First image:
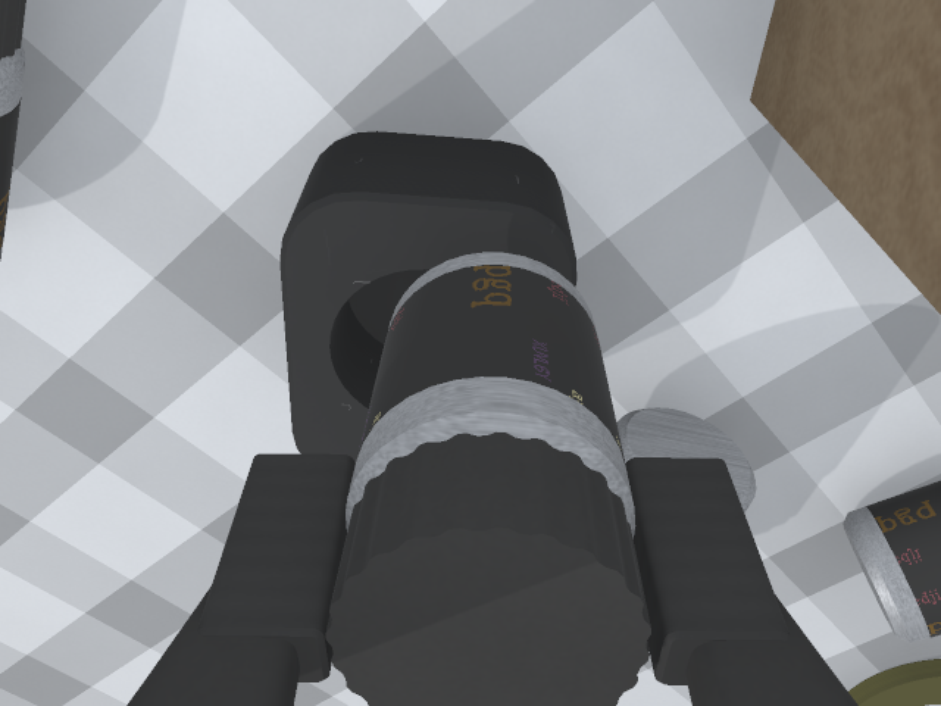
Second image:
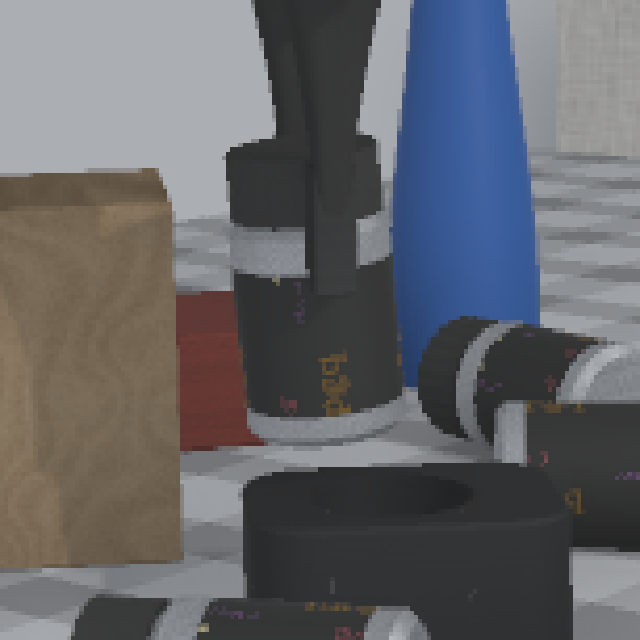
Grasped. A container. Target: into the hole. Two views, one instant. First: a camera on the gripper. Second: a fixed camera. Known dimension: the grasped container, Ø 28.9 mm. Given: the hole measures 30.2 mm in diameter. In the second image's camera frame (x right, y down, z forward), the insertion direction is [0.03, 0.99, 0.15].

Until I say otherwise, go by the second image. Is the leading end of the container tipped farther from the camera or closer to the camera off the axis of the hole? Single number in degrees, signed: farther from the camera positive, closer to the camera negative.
2
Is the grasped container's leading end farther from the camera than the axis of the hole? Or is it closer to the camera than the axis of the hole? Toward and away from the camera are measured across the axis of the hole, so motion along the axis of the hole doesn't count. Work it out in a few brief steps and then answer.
The second image: leading end at [327, 427], hole at [390, 494]
The first image: leading end at [492, 341], hole at [425, 353]
Let g be the gap along the axis, d the offset away from the second image's camera, and s the offset to the right in the second image
s ≈ -11.0 mm
In the second image it looks 12.1 mm out along the axis: 0.97 g + 0.25 d = 12.1
In the first image it looks 9.1 mm across the axis (right is positive): 1.0 d - 0.07 s = 9.1
Solving: g = 10.3 mm, d = 8.3 mm
So: farther
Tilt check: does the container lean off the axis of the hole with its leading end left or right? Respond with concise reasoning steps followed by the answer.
Leading end at [327, 427]
50 mm back along its center line: [301, 156]
If it were straight, that would be at [321, 153]
The difference has a component of 19.6 px left
At about 5.6 px/mm, that's 19.6 / 5.6 = 3.5 mm
Its back end leans asin(3.5 / 50) = 4° that way, so its leading end points right
So: right
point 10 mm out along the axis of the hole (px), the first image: [422, 392]
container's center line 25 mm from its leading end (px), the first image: [490, 451]
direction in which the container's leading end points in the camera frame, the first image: [0.03, -0.52, 0.85]
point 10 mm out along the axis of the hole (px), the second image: [388, 439]
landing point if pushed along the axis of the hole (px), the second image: [329, 483]
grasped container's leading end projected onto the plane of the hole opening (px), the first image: [490, 302]
